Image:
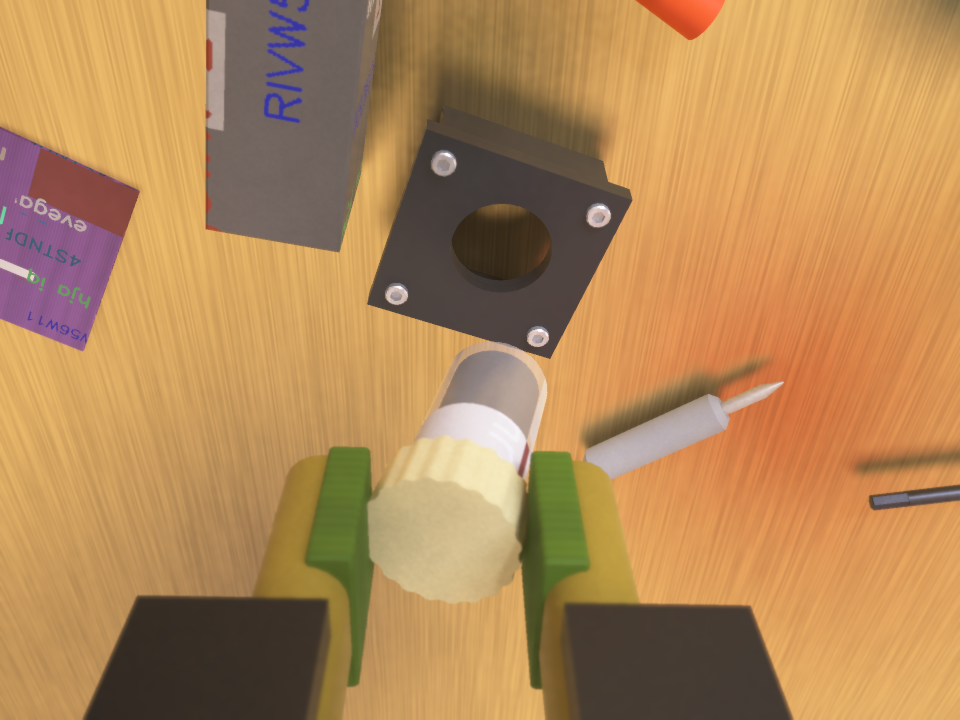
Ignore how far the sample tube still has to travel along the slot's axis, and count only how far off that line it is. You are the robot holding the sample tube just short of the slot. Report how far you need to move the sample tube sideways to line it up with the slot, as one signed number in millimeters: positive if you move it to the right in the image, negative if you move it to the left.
+1.2 mm
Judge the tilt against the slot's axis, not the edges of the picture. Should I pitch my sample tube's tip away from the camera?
No.
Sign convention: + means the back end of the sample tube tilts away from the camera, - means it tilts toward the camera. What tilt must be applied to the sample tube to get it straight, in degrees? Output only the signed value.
+7
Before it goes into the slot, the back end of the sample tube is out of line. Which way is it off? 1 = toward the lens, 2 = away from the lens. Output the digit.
1
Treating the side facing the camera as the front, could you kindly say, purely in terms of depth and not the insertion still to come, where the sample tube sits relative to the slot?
Behind it
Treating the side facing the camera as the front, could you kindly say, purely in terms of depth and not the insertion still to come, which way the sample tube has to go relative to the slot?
Toward the front
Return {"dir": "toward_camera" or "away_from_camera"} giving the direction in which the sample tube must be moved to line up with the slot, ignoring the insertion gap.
{"dir": "toward_camera"}
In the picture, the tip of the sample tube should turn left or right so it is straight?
left
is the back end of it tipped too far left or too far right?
left
